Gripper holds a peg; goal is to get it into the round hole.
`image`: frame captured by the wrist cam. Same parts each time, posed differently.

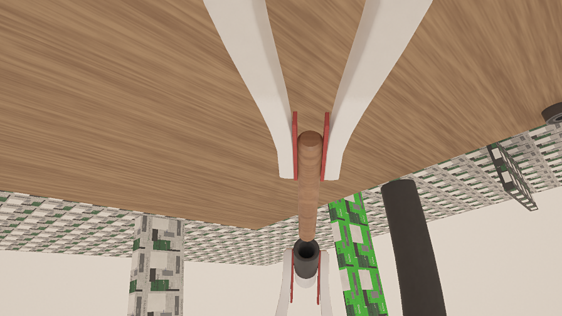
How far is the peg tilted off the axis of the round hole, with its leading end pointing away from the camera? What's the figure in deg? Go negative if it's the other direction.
0.0

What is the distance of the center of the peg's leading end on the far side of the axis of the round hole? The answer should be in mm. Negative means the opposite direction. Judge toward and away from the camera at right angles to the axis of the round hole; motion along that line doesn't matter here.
-0.1

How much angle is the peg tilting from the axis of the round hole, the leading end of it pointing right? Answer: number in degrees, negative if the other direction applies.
0.0

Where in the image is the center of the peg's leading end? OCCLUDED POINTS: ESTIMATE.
x=306, y=234

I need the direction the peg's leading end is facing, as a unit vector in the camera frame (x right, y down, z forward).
[0.05, 0.57, 0.82]

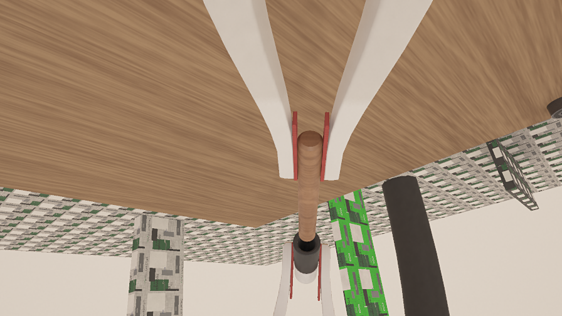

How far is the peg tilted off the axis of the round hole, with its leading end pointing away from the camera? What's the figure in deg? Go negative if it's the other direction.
0.0

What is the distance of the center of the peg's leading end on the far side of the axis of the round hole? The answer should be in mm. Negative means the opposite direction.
0.0

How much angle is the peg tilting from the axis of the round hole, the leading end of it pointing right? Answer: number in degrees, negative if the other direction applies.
0.0

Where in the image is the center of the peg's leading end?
x=307, y=234

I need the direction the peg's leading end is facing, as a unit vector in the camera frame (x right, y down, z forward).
[0.05, 0.57, 0.82]

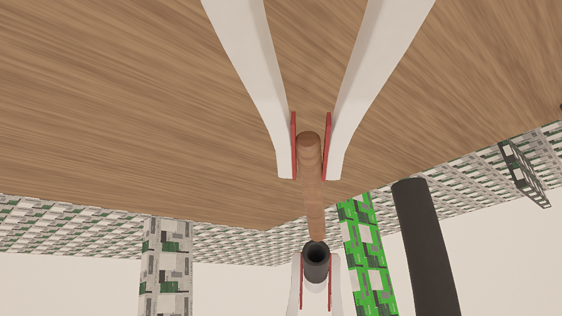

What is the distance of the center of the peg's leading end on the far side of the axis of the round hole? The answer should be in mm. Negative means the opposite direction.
5.6

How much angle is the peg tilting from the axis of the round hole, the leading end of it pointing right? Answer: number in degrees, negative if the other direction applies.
3.1

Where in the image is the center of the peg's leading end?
x=317, y=234

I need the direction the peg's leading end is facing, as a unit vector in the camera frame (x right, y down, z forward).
[0.13, 0.57, 0.81]

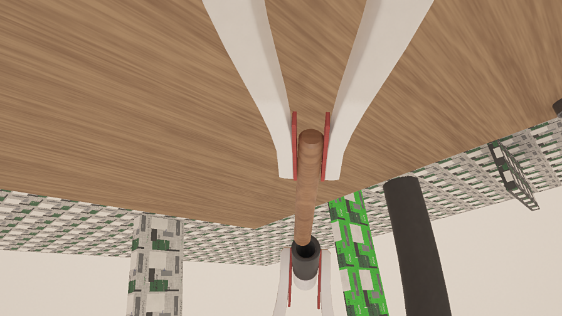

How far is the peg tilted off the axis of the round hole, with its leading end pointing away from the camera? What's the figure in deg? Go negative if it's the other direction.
-2.4

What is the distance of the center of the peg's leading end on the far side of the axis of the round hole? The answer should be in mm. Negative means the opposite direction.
3.8

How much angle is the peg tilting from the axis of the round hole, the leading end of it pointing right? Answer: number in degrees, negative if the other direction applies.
-2.0

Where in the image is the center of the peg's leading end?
x=302, y=238

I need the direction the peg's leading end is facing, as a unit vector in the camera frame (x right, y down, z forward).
[0.01, 0.60, 0.80]

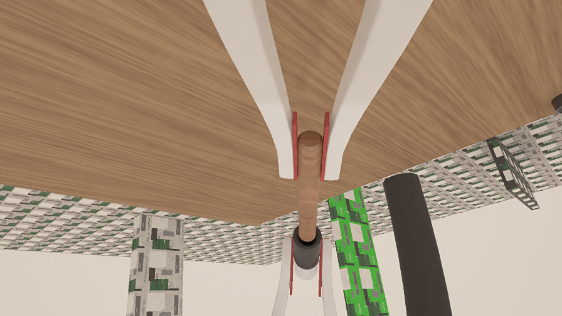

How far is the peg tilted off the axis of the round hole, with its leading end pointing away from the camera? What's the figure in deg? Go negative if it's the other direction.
0.0

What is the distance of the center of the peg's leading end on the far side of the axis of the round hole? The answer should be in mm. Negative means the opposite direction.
0.0

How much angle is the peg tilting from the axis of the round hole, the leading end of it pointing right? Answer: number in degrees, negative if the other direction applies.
0.1

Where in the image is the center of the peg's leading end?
x=307, y=234

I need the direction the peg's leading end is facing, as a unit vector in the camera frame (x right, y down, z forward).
[0.05, 0.57, 0.82]

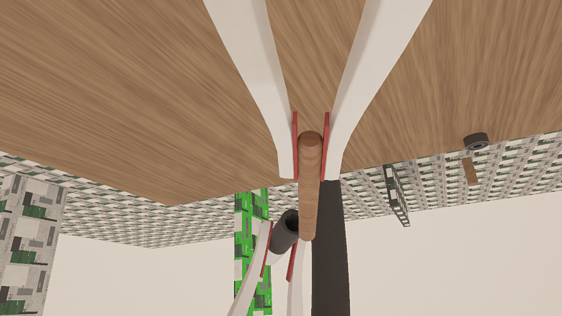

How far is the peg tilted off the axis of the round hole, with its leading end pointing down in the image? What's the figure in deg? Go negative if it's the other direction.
1.4

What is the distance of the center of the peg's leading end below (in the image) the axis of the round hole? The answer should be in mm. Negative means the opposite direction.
7.5

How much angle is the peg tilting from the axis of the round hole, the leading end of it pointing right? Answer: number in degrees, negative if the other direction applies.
18.8

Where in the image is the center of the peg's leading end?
x=307, y=234

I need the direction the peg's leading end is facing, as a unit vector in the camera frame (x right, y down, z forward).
[0.05, 0.57, 0.82]

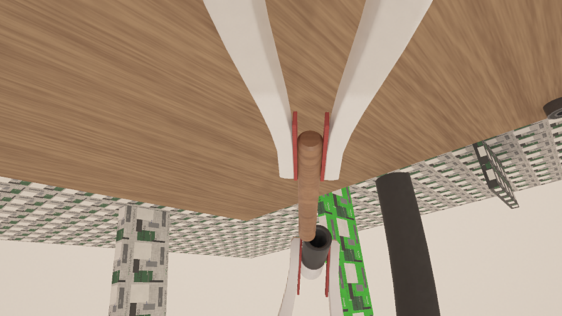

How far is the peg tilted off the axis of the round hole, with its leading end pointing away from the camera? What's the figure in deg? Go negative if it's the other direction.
-0.4

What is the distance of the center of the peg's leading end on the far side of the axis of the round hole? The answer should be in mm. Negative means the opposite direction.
-1.5

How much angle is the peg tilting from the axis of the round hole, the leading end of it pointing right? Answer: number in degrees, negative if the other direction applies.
2.8

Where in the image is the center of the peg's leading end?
x=307, y=234

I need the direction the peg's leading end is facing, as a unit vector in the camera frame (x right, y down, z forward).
[0.05, 0.57, 0.82]

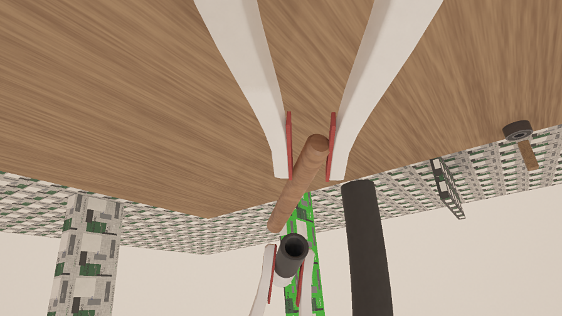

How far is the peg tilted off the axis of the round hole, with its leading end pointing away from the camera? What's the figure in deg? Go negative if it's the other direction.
1.1

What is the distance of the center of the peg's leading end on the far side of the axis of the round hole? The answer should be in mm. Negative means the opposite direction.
5.4

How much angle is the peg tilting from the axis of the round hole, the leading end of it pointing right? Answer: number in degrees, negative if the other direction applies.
-4.9

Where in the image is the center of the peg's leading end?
x=274, y=225

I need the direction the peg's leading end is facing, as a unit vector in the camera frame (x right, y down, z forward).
[-0.20, 0.50, 0.84]
